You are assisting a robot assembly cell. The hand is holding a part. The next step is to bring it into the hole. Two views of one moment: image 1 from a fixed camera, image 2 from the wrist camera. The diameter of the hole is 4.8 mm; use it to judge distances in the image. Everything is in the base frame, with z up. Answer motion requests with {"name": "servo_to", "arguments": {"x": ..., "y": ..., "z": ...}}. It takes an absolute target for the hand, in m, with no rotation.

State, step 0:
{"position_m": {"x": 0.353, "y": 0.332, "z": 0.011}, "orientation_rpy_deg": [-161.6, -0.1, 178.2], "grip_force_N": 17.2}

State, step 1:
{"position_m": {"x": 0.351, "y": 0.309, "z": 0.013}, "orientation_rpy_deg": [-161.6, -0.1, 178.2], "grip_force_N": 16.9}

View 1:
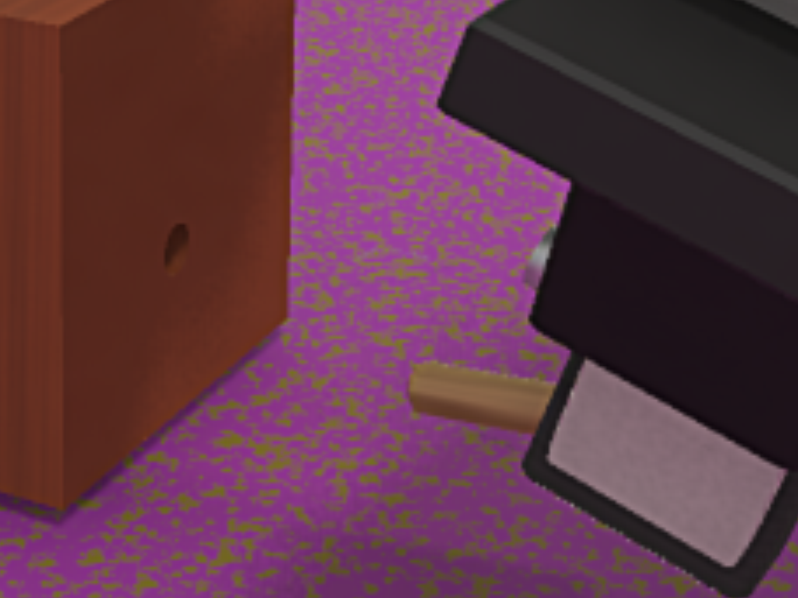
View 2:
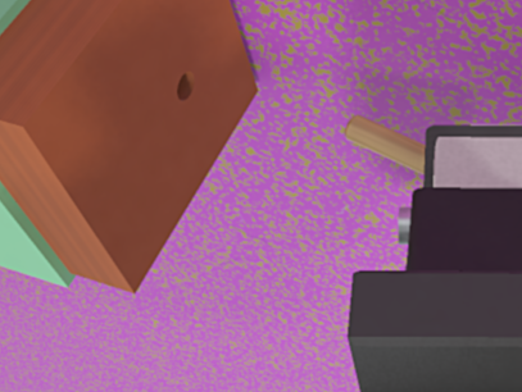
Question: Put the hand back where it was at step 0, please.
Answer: {"name": "servo_to", "arguments": {"x": 0.353, "y": 0.332, "z": 0.011}}
